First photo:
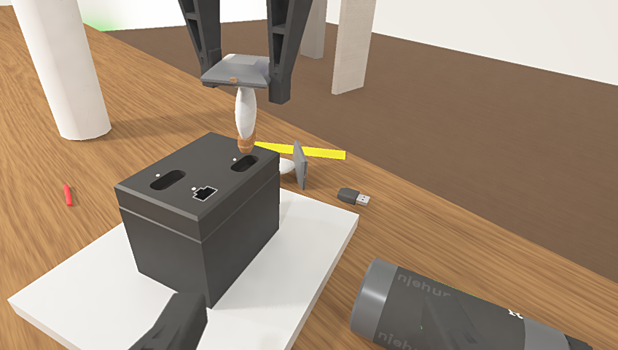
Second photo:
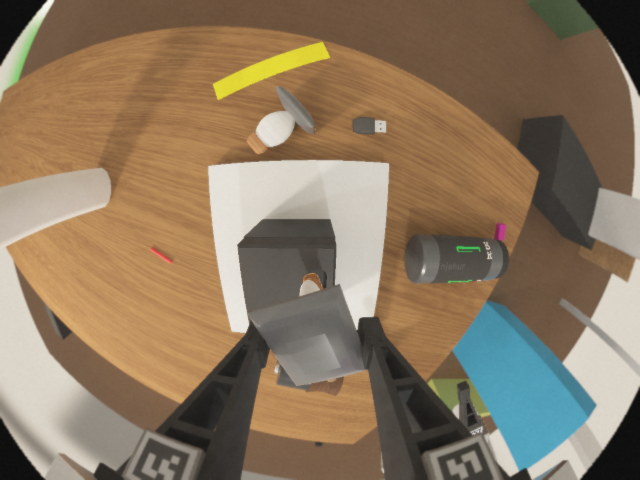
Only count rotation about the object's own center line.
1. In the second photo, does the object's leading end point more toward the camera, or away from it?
Away
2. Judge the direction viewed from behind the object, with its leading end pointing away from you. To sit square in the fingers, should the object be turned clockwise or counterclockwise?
Clockwise
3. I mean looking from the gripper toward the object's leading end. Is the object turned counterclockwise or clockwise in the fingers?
Counterclockwise
